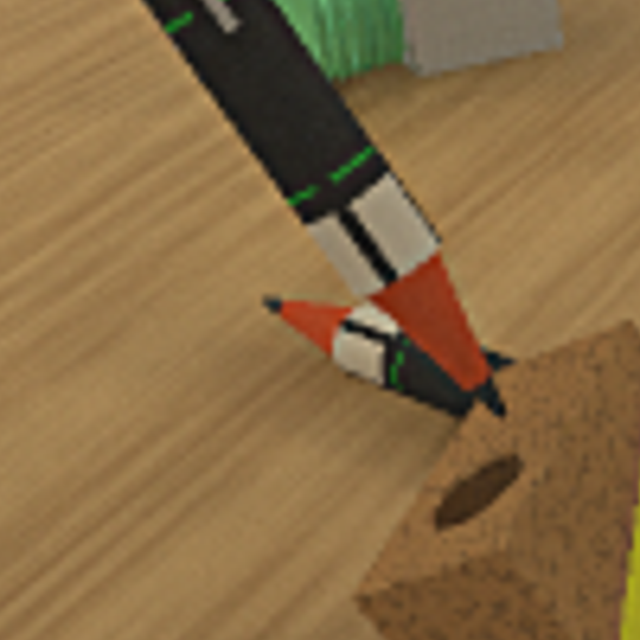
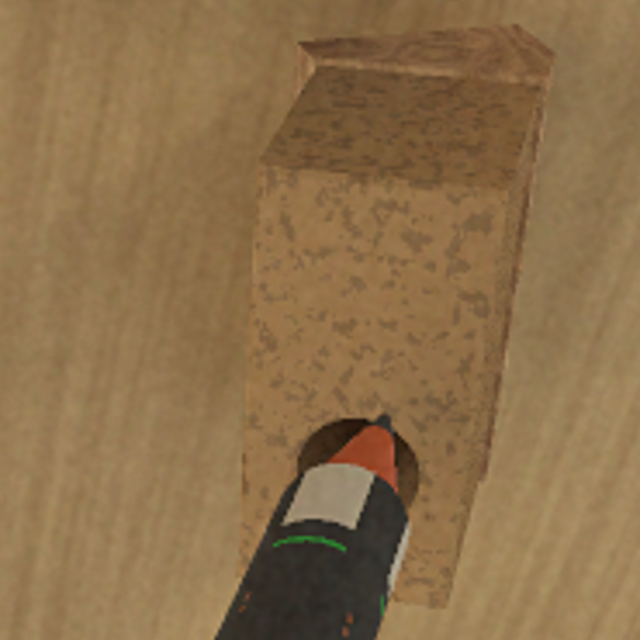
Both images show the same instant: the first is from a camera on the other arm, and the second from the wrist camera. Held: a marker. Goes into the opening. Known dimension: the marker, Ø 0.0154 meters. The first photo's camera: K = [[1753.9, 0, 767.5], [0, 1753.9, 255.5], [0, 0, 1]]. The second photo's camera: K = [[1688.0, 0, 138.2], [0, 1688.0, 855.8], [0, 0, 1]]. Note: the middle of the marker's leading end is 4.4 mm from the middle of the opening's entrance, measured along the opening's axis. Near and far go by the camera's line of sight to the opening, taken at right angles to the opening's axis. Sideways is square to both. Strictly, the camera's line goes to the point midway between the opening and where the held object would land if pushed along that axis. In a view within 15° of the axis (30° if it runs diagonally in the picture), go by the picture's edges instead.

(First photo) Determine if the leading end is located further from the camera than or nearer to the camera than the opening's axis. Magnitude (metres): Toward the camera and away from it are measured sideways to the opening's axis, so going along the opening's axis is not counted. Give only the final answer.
0.0062 m further

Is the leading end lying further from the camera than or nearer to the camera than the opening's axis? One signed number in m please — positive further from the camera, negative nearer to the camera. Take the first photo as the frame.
0.0062

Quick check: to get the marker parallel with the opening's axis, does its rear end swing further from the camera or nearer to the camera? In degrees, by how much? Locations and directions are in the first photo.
2 degrees nearer

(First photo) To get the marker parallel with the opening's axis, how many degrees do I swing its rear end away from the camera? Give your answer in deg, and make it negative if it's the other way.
-2

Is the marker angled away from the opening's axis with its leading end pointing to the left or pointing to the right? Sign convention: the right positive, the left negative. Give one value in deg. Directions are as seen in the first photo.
-1

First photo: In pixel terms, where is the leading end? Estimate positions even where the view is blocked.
[503, 416]

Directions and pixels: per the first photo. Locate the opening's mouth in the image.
[476, 488]

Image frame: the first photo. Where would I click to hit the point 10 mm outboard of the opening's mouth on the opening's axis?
[438, 440]

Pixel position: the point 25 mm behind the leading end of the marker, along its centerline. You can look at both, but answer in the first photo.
[413, 289]

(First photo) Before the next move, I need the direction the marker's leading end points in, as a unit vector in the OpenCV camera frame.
[0.50, 0.81, 0.31]

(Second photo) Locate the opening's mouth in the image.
[356, 477]

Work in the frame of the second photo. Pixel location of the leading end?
[384, 419]

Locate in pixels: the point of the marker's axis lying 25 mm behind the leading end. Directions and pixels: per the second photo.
[348, 509]

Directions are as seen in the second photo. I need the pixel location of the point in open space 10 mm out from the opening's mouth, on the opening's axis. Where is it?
[343, 515]

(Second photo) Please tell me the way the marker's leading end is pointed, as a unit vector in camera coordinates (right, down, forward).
[0.28, -0.61, 0.74]

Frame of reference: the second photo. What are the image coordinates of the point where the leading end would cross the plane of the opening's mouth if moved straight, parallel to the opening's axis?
[390, 403]

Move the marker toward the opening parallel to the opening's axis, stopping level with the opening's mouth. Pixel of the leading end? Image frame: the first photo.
[519, 437]
